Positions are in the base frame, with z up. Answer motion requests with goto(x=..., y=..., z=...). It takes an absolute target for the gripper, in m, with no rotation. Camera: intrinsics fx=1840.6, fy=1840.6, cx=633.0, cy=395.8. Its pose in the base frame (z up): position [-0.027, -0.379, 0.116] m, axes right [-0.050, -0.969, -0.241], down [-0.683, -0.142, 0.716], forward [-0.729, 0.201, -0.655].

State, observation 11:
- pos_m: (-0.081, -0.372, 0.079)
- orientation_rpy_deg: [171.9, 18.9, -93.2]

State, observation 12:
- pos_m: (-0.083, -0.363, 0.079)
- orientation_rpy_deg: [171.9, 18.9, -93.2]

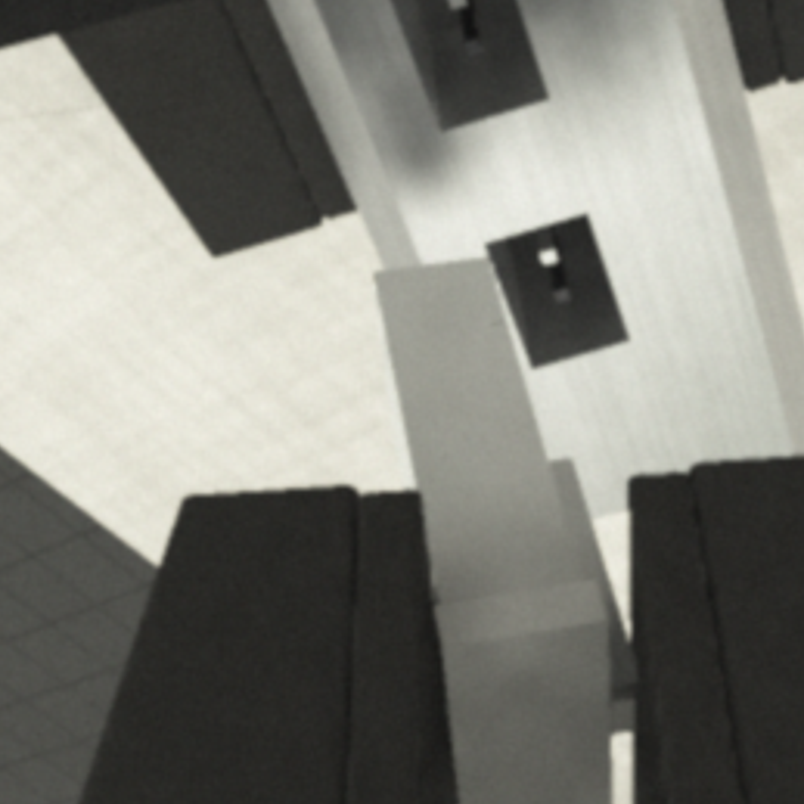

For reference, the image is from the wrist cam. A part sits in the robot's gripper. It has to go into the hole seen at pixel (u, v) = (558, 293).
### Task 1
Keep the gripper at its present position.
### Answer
goto(x=-0.083, y=-0.363, z=0.079)
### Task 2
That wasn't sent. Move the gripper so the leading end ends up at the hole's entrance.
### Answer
goto(x=-0.089, y=-0.365, z=0.069)
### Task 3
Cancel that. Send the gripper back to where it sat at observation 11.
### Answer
goto(x=-0.081, y=-0.372, z=0.079)
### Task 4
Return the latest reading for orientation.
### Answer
[171.9, 18.9, -93.2]
